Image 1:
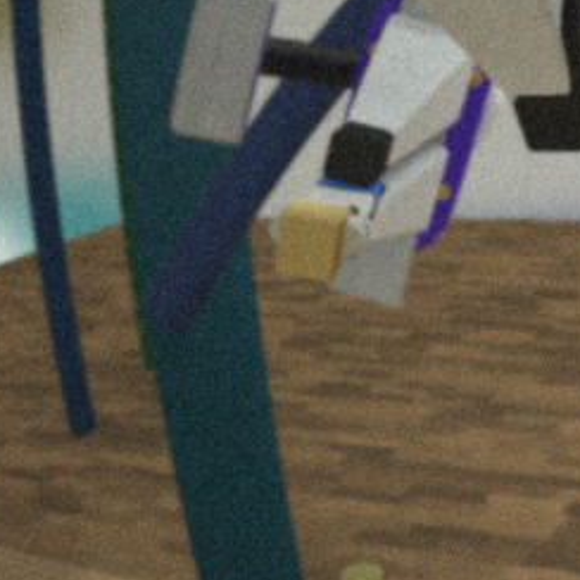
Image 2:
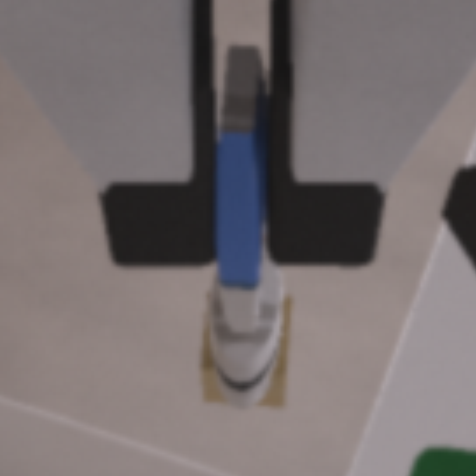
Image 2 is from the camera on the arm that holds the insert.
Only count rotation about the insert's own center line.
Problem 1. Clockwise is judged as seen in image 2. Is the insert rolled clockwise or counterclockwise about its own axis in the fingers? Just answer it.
clockwise
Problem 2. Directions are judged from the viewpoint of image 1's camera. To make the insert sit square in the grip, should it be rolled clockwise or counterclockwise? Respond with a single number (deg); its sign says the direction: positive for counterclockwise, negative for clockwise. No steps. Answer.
-5
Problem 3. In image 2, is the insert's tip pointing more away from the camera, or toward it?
away
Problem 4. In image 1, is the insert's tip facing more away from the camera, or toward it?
toward
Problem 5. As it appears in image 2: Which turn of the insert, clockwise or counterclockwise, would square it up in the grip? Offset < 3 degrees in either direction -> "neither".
counterclockwise
